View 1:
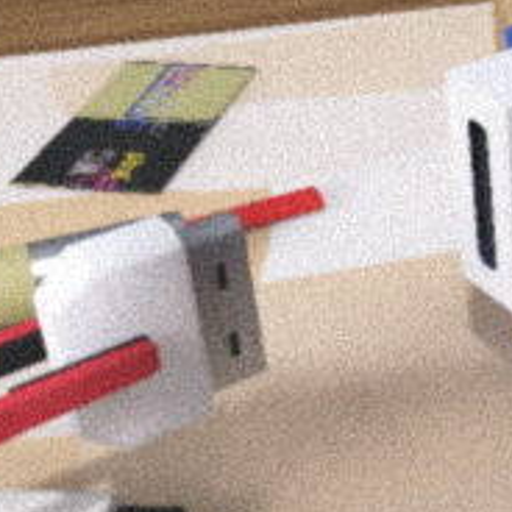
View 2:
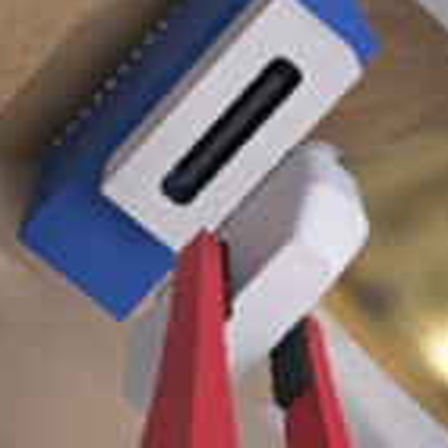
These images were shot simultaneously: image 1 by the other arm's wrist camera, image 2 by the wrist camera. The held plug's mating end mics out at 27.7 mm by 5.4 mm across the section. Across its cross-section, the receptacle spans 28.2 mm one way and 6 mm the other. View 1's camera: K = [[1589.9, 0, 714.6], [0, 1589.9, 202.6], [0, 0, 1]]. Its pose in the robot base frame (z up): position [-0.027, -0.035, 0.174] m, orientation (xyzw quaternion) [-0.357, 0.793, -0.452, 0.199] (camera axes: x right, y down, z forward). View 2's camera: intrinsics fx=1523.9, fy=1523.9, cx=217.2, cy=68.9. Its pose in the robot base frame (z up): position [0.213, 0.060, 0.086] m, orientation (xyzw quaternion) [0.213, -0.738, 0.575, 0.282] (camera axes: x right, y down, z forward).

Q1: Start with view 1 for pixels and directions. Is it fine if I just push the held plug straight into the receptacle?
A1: Yes. It's lined up and straight, so push it straight in.
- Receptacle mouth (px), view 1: x=482, y=196
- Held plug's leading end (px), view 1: x=247, y=291
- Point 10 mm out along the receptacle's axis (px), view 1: x=431, y=217
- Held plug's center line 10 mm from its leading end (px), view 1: x=185, y=317
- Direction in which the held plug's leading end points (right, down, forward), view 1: [0.75, -0.34, 0.57]
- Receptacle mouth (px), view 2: x=230, y=132
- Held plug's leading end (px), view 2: x=238, y=234
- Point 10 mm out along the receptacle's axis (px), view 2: x=231, y=152
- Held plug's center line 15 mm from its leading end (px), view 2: x=241, y=281
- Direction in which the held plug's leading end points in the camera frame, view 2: [-0.01, -0.25, 0.97]
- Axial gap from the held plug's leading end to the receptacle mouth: 42.7 mm
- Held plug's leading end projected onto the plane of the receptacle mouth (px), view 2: x=232, y=133
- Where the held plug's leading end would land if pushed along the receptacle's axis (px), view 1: x=483, y=196
